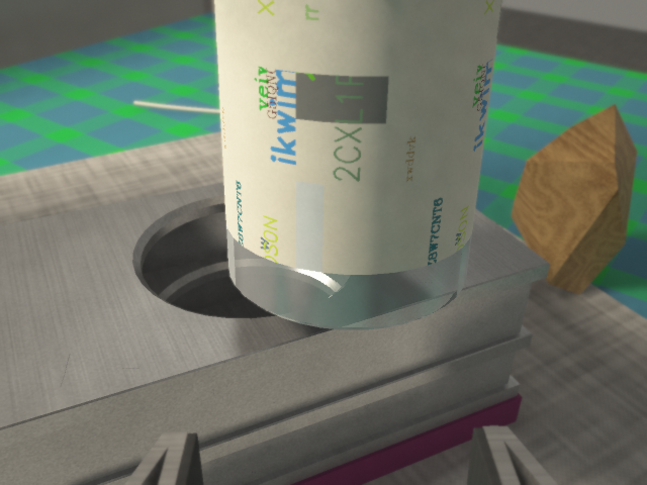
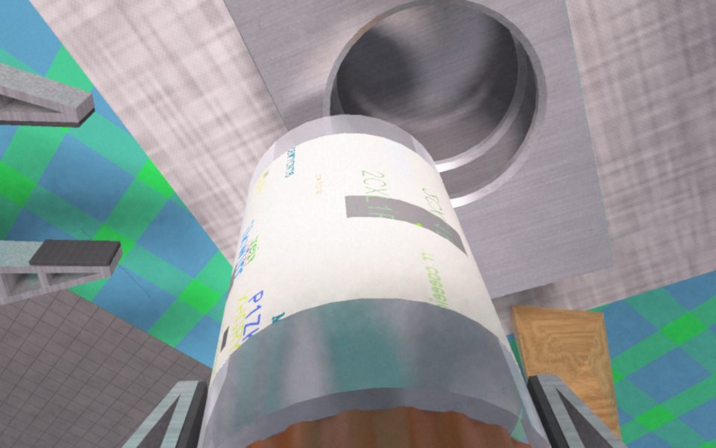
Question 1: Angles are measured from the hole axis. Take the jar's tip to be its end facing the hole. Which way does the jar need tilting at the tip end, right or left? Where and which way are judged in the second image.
Right
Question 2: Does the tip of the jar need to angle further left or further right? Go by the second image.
Further right
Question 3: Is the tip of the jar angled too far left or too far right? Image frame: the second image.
Too far left
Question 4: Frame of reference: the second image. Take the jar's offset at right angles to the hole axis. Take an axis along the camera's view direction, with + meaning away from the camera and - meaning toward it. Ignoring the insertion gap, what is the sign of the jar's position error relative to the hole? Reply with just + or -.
+
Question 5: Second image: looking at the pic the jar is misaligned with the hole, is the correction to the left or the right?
to the right
